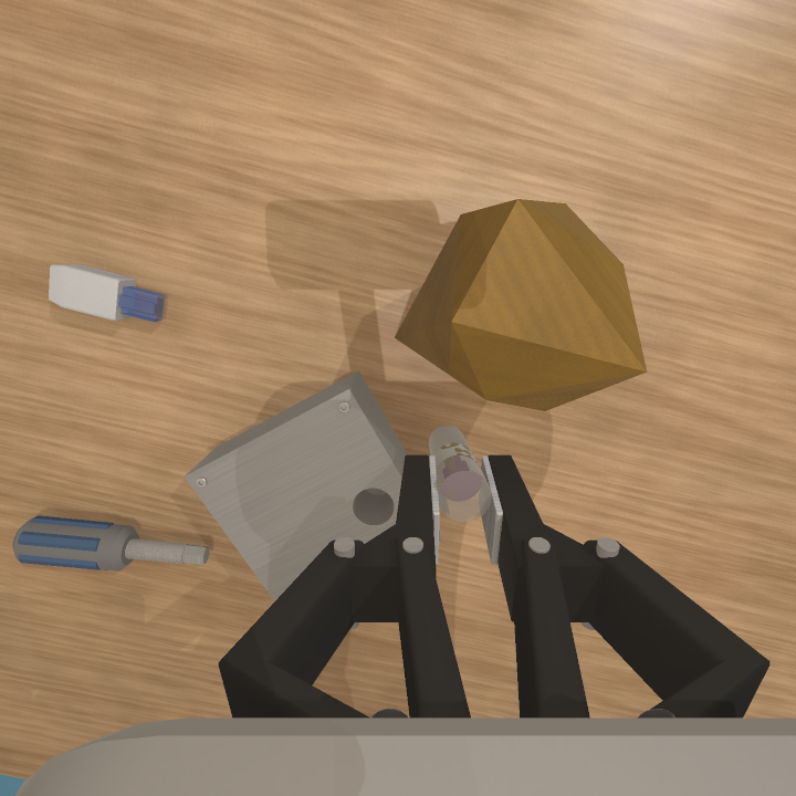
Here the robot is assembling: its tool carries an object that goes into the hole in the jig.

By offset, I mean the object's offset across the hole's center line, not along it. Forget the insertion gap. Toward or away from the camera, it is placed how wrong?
Too much toward the camera

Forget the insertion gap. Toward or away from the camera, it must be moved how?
Away from the camera

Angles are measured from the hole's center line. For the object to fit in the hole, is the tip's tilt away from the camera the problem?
Yes

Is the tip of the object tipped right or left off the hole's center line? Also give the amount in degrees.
0°

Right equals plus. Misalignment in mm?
29.3 mm

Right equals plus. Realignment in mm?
-29.3 mm
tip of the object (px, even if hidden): (446, 442)
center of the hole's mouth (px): (373, 506)
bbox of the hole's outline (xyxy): [352, 488, 394, 525]
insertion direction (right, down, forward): [0.01, -0.27, 0.96]
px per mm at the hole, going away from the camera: 2.1
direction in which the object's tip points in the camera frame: [0.00, -0.14, 0.99]
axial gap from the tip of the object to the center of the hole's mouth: 7.1 mm
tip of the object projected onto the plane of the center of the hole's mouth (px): (445, 435)
